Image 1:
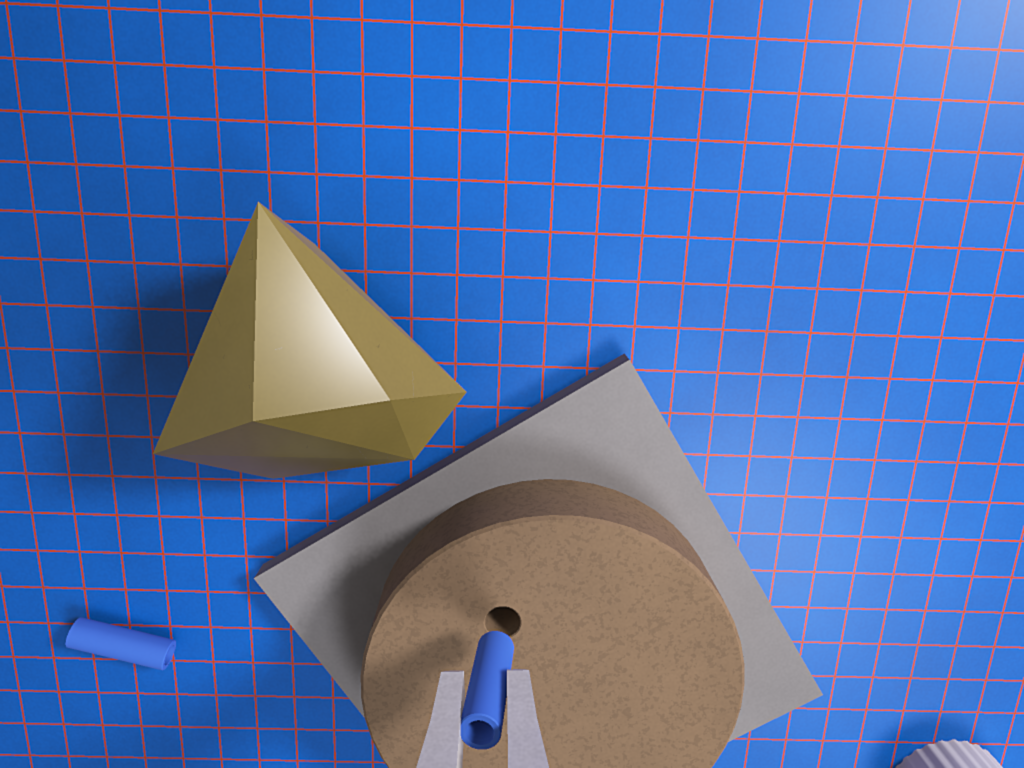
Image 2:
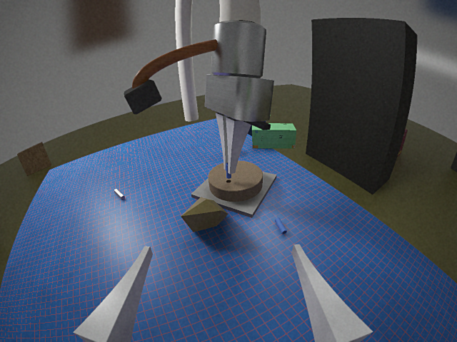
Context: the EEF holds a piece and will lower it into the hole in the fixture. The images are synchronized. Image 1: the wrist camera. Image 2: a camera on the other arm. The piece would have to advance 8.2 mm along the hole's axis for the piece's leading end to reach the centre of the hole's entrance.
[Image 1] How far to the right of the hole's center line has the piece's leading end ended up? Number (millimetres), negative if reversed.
-1.4

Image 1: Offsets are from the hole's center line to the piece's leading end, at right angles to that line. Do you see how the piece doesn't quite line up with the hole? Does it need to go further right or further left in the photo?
It needs to go further right.

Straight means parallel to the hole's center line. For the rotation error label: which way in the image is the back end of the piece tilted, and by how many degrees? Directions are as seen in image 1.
Left, 6°

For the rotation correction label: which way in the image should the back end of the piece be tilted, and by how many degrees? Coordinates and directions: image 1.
Right, 6°

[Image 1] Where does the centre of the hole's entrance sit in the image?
(502, 622)

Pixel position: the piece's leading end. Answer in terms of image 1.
(495, 646)

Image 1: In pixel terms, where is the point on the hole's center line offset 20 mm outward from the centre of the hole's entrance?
(502, 684)

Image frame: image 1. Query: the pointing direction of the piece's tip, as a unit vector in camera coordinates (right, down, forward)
[0.09, -0.25, 0.96]

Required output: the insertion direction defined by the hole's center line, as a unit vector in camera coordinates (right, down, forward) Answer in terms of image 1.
[-0.02, -0.26, 0.97]

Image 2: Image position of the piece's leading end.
(228, 177)

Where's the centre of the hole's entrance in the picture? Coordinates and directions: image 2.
(228, 181)

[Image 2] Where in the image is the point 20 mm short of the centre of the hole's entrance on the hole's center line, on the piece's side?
(227, 169)

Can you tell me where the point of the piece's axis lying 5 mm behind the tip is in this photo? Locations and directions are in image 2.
(228, 174)

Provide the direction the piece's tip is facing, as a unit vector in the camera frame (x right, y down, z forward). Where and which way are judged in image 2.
[0.02, 0.79, 0.62]

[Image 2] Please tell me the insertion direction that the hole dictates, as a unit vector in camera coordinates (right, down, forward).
[0.07, 0.84, 0.54]

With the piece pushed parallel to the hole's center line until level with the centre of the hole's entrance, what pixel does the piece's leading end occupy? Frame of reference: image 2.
(229, 181)

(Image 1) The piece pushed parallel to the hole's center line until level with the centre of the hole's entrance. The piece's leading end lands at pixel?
(496, 623)

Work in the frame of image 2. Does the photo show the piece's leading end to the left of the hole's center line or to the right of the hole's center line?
right

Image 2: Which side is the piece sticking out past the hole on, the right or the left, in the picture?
right

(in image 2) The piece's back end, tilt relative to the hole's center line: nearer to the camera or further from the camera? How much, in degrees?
nearer, 6°

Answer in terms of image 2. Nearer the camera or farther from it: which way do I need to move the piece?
Farther from it.

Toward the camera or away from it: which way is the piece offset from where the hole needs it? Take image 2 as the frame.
Toward
